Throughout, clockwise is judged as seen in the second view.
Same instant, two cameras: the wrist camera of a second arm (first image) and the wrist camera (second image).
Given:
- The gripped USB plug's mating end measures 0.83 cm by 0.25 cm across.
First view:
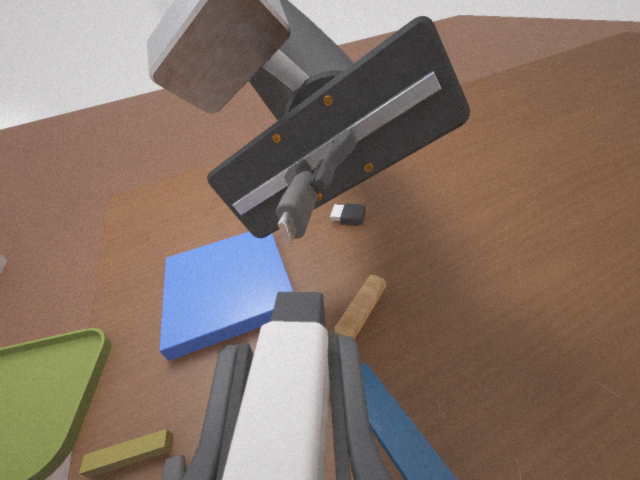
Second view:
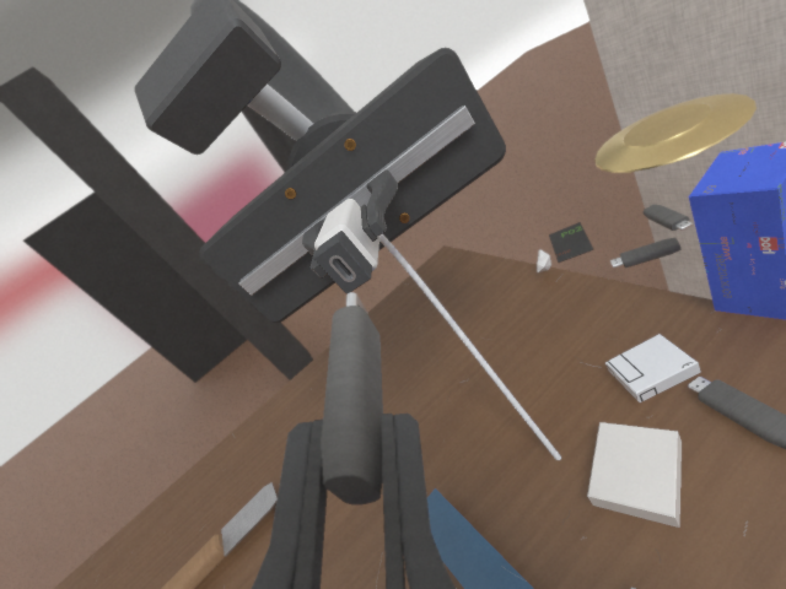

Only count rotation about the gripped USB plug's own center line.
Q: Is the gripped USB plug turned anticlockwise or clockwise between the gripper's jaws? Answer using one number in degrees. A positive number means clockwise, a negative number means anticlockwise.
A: -17
